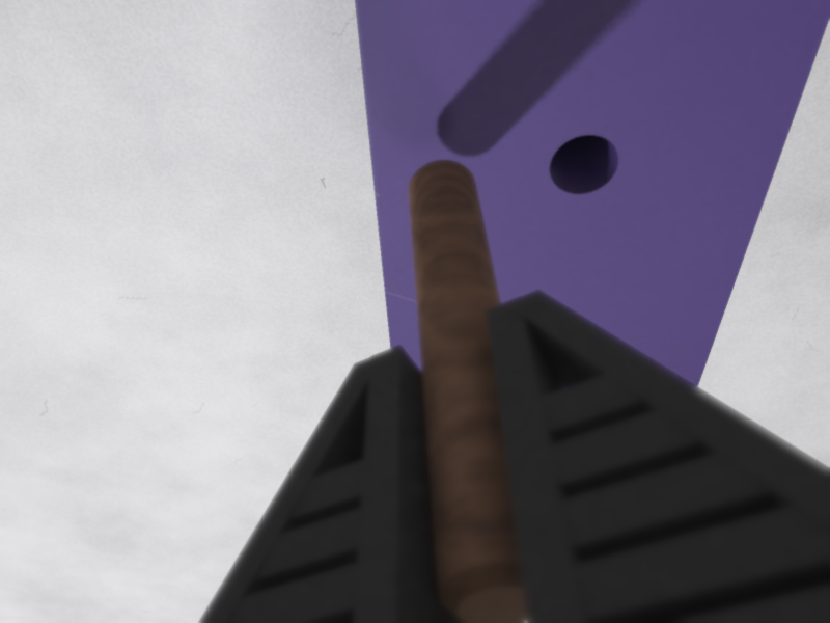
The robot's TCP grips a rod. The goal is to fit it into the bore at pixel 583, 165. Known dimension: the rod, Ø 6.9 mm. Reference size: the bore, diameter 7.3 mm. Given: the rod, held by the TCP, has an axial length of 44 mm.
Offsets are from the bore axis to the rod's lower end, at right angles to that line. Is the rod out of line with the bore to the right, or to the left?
left
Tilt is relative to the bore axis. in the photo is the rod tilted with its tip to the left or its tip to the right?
left
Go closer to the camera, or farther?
Farther.
